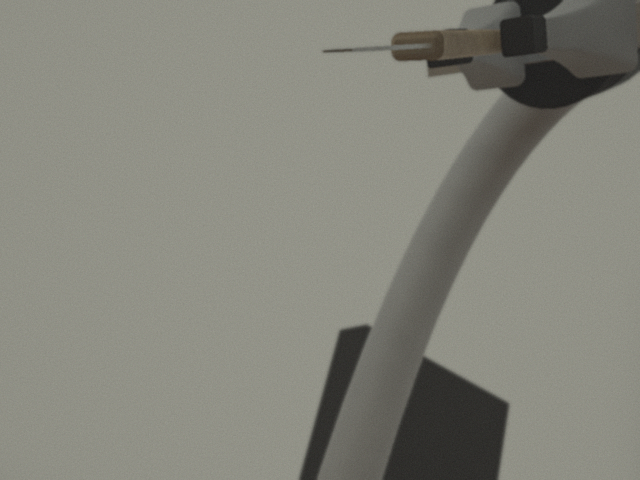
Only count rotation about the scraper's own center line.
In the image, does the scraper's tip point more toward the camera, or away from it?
Toward

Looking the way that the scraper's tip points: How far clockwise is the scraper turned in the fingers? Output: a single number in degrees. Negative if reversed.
-6

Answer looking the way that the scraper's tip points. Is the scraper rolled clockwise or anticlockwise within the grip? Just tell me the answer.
Anticlockwise
